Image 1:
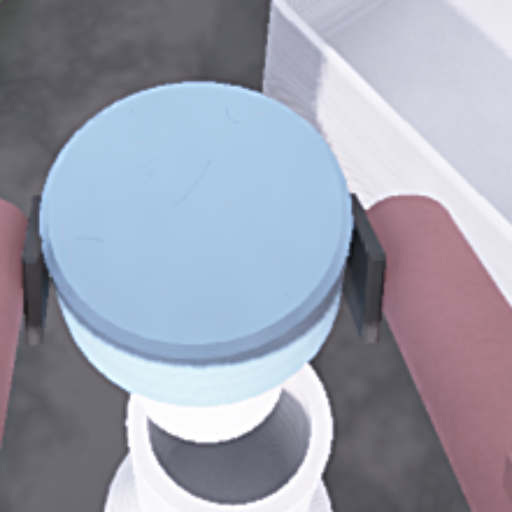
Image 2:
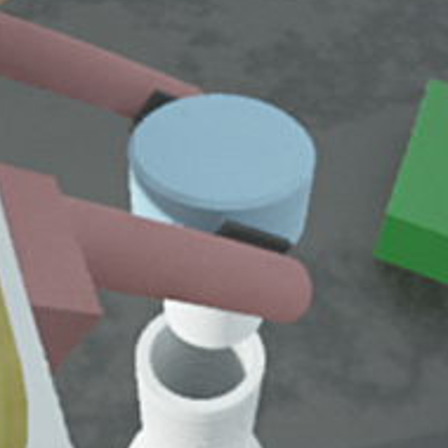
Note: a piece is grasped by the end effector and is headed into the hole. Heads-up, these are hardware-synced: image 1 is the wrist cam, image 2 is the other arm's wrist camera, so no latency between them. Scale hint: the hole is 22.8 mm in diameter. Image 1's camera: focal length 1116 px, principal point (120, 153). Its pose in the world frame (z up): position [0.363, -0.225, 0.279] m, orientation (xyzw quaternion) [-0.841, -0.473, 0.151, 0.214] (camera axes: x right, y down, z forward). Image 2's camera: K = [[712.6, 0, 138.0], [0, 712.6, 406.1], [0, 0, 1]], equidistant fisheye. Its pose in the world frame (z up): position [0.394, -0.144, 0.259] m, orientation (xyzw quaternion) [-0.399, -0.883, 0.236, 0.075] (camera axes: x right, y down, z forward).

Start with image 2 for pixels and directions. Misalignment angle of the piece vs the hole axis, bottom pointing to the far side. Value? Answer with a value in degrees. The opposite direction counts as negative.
-2.7

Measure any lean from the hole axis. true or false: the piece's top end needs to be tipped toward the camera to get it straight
true

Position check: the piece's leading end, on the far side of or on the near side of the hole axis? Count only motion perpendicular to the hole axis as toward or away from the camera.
far side

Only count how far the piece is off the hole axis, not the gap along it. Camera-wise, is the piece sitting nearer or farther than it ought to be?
farther
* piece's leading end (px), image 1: (206, 364)
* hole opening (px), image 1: (228, 421)
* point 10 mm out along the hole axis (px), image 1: (231, 398)
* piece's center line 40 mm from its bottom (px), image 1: (194, 223)
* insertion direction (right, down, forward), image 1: [0.05, 0.50, 0.86]
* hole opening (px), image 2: (200, 355)
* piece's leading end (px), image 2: (214, 308)
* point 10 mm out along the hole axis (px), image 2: (201, 329)
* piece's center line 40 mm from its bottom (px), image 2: (221, 159)
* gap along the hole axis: 12 mm
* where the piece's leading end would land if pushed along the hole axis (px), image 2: (212, 339)
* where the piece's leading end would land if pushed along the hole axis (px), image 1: (205, 393)

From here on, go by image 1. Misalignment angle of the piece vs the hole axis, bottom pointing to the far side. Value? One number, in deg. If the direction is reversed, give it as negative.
-0.8
